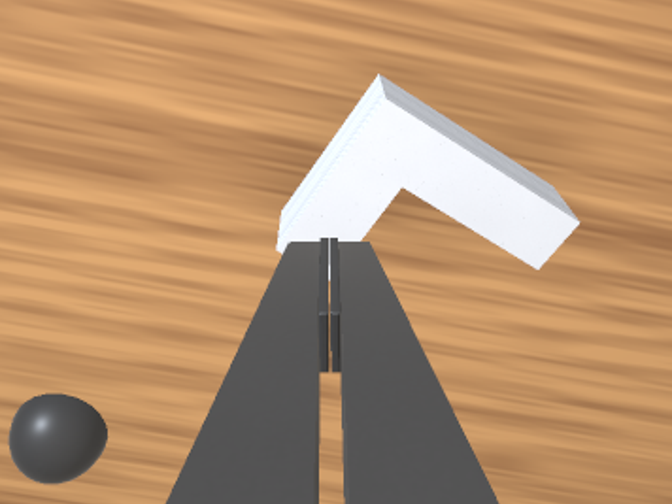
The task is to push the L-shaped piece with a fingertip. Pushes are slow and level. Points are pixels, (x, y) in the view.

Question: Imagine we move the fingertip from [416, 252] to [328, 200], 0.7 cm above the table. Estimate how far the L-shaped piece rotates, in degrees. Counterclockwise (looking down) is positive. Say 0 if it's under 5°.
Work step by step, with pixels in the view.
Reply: In the view, it goes mostly left.
The center of mass is at [414, 181]. Projected to the push's height, it's at [412, 173].
The push's line passes below the center of mass.
Pushing left, below the center of mass, turns it clockwise.
Answer: -26
